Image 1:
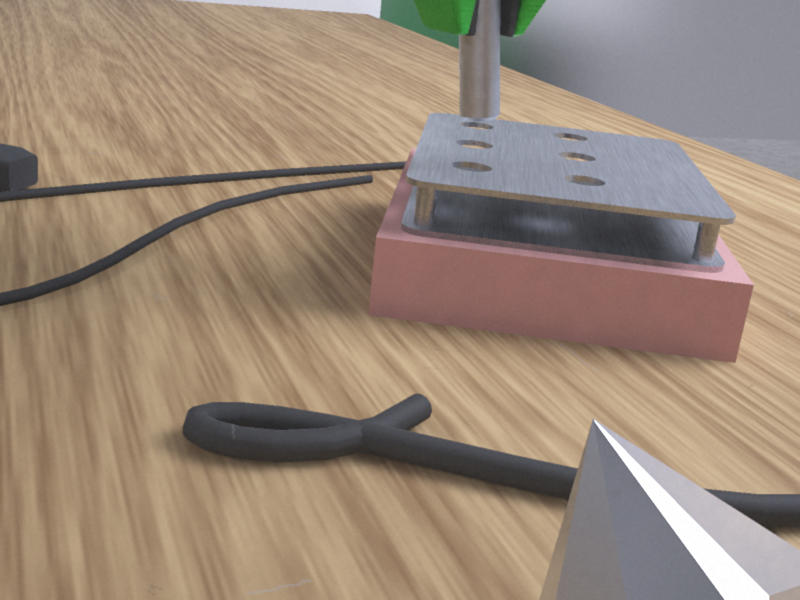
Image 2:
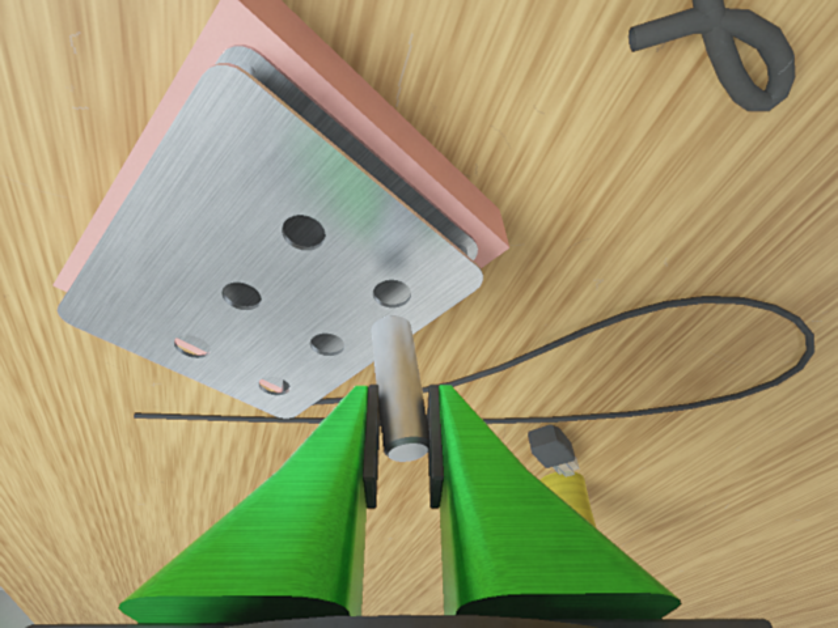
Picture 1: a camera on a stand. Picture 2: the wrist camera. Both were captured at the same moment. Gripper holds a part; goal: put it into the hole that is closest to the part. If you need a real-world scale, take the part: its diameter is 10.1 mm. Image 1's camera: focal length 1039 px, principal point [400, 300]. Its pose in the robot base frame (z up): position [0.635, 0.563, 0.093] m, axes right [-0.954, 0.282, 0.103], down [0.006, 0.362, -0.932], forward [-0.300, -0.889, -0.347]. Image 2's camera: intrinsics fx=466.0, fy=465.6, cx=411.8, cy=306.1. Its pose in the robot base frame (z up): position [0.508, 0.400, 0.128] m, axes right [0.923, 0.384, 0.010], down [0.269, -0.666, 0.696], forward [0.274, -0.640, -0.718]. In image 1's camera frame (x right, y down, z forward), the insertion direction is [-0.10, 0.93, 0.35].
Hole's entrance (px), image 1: [471, 166]
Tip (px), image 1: [479, 118]
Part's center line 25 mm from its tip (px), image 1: [479, 16]
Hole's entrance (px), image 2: [391, 294]
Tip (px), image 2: [390, 326]
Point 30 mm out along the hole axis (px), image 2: [389, 383]
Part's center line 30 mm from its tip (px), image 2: [405, 434]
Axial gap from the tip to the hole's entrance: 12.7 mm
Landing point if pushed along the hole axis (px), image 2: [392, 292]
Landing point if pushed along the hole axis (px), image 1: [473, 167]
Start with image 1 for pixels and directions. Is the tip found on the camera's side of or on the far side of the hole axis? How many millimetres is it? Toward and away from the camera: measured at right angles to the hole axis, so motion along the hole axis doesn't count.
Camera's side, 0.6 mm
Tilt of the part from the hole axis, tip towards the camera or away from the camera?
Away
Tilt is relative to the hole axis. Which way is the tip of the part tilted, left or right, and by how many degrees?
Right, 8 degrees
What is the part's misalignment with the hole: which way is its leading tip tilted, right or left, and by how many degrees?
Right, 8 degrees
